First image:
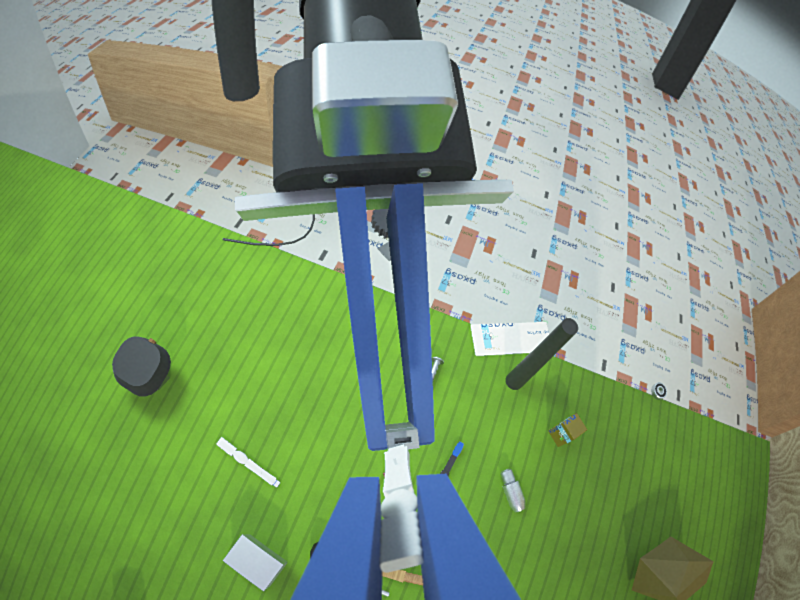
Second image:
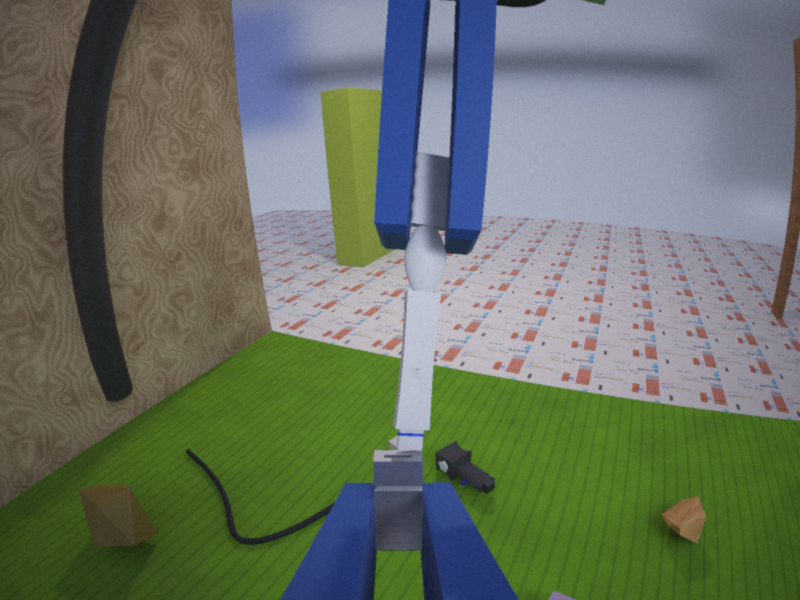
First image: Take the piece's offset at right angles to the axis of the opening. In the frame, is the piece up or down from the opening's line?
It's down from the line in the frame.
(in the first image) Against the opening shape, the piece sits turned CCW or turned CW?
CCW
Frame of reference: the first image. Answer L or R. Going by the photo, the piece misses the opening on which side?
L
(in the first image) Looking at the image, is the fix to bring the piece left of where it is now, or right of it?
The fix is to bring it right.
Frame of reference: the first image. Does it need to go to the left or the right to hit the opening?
right
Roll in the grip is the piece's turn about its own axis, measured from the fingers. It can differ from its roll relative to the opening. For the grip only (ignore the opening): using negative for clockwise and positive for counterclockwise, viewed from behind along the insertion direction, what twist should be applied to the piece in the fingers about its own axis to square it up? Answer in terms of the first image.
-15°
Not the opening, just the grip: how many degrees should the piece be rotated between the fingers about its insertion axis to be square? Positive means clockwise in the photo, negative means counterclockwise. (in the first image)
15°
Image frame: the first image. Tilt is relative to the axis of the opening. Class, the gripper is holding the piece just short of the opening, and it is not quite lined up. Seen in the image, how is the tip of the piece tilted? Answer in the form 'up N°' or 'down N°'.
up 10°
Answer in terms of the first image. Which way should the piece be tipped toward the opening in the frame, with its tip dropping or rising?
dropping
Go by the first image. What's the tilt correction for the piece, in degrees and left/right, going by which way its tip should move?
4° left
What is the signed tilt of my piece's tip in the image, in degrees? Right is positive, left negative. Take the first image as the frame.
4°
